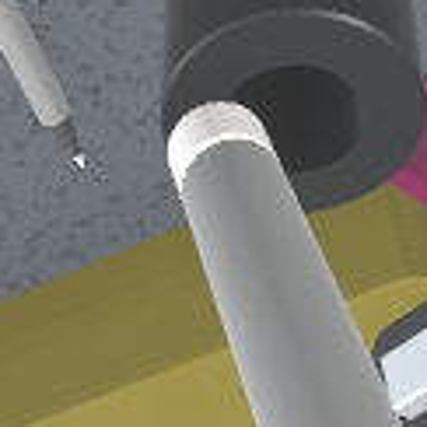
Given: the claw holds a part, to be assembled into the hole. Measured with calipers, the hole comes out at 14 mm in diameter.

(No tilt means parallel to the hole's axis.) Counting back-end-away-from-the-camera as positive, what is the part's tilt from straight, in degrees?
-15 degrees
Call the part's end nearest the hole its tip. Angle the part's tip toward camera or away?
toward
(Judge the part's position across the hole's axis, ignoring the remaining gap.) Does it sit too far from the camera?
Yes.
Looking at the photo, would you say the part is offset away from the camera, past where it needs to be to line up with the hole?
Yes
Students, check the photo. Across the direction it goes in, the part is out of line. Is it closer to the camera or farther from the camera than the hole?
Farther
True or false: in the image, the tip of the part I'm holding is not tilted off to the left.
False
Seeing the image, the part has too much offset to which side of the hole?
The left
